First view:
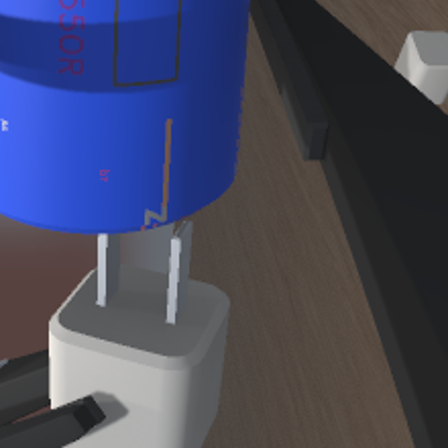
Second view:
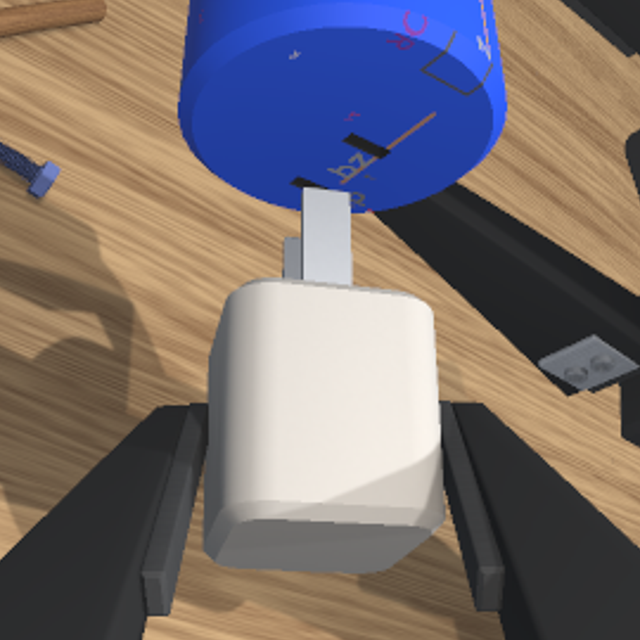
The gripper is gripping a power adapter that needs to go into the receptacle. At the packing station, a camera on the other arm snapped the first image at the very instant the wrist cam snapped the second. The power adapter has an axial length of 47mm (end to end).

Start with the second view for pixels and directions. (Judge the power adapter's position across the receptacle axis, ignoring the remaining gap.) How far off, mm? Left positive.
3.5 mm

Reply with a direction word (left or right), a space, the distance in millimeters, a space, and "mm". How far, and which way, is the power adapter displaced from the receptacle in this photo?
left 3.5 mm

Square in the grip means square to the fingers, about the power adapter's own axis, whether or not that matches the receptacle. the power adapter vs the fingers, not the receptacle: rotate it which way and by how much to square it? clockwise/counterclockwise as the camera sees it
counterclockwise, 13°

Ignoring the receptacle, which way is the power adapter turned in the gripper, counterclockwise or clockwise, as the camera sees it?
It's turned clockwise in the gripper.

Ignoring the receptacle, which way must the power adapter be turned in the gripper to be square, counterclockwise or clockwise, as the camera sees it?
It must be turned counterclockwise in the gripper.

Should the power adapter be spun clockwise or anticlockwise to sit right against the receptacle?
clockwise

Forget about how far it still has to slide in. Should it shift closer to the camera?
No

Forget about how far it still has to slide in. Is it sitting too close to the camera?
Yes
